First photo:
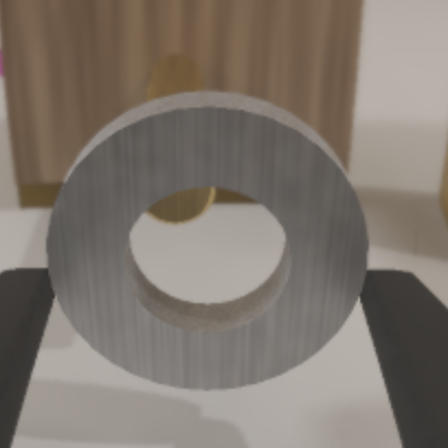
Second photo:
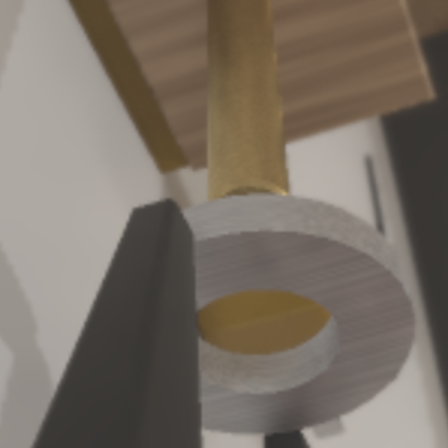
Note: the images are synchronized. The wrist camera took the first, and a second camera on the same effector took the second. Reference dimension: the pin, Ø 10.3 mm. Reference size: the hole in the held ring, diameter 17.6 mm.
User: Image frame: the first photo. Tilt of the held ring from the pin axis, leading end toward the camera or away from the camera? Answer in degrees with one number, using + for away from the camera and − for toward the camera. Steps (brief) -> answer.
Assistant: If it were straight, the held ring would be seen about 28° from end-on
It's seen about 27° from end-on
Its rear end leans 28 - 27 = 1° toward the camera, so its leading end points away from the camera
Answer: 1

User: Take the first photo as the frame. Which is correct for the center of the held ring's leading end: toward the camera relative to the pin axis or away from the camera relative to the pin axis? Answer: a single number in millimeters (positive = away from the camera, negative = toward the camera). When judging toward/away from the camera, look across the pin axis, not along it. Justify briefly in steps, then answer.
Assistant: The first photo: leading end at [207, 237], pin at [175, 191]
The second photo: leading end at [258, 305], pin at [250, 214]
Let g be the gap along the axis, d the offset away from the first photo's camera, and s the offset to the right in the first photo
s ≈ 3.6 mm
In the first photo it looks 5.3 mm out along the axis: 0.4 g + 0.91 d - 0.05 s = 5.3
In the second photo it looks 10.7 mm out along the axis: 0.69 g + 0.24 d + 0.69 s = 10.7
Solving: g = 11.6 mm, d = 0.9 mm
Answer: 0.9
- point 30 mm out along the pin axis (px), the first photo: [175, 326]
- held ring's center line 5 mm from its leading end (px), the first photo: [207, 259]
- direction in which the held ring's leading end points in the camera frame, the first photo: [-0.02, -0.57, 0.82]
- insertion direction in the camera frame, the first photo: [-0.06, -0.58, 0.81]
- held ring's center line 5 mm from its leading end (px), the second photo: [260, 337]
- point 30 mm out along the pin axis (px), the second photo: [260, 417]
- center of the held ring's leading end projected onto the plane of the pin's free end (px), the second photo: [254, 235]
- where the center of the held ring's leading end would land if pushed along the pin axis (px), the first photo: [204, 195]
